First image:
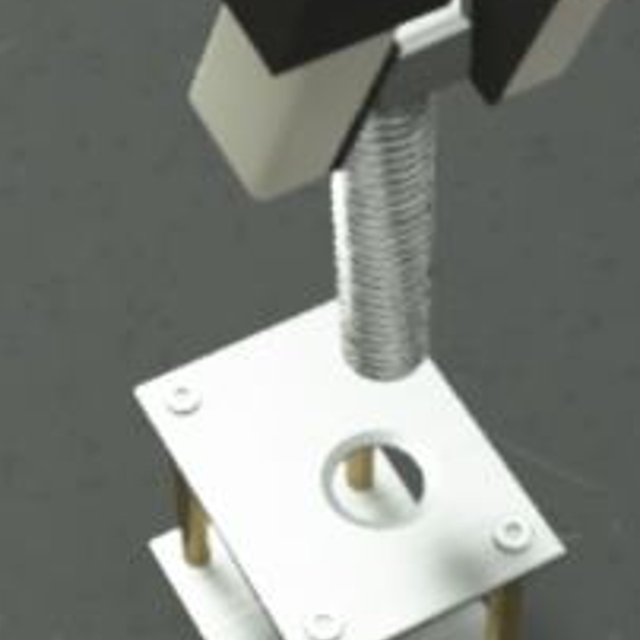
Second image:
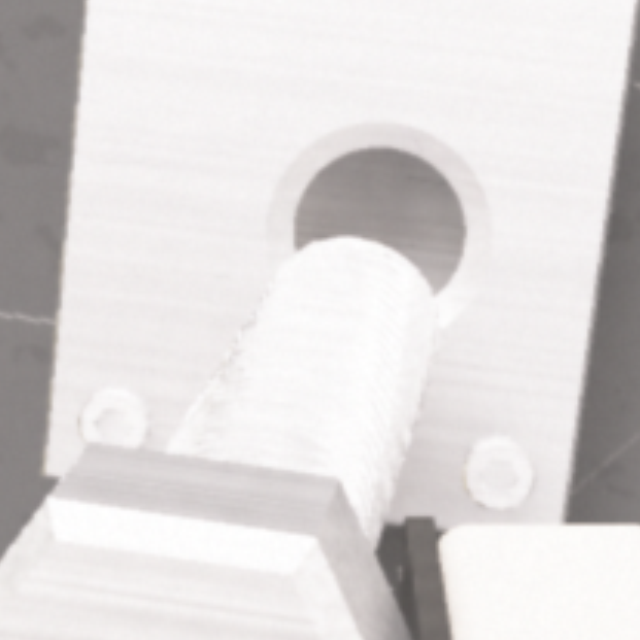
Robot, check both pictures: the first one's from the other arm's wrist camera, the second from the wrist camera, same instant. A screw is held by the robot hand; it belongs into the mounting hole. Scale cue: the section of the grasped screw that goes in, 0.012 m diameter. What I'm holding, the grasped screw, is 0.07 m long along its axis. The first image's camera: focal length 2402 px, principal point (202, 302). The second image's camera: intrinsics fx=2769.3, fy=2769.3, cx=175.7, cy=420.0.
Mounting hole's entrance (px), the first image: (380, 479)
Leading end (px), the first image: (384, 347)
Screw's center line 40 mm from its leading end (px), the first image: (383, 156)
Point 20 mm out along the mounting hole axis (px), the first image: (381, 397)
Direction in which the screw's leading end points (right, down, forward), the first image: [0.07, 0.57, 0.82]
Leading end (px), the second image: (350, 326)
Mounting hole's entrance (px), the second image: (378, 234)
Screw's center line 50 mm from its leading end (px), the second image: (230, 582)
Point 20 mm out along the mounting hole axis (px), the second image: (359, 289)
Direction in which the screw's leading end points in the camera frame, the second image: [0.17, -0.27, 0.95]
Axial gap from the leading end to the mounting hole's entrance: 31.2 mm
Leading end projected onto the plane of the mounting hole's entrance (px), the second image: (381, 235)
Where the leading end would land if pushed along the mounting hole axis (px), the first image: (381, 478)
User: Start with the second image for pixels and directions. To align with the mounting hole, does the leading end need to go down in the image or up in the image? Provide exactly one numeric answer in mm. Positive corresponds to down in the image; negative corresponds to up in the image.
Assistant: -0.1
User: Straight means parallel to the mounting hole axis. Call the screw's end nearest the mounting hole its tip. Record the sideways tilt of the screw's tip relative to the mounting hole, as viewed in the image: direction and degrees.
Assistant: Right, 2°
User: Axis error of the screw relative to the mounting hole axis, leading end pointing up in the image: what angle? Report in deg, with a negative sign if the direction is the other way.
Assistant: 1
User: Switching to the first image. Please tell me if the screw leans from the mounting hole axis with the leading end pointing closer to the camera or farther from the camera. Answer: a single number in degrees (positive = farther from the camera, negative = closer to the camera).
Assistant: 2
